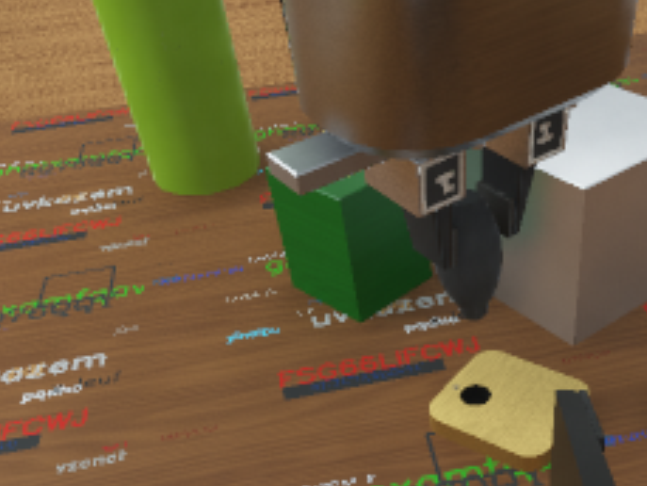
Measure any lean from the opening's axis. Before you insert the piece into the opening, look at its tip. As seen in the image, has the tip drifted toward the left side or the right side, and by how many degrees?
The right side, 4 degrees
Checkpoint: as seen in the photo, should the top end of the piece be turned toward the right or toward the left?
right
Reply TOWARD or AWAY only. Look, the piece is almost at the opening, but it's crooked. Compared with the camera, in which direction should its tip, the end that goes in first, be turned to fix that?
AWAY
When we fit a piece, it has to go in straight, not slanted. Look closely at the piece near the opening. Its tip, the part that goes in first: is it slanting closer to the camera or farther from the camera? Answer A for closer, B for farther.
A
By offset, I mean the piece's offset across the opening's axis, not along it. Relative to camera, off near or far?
Far
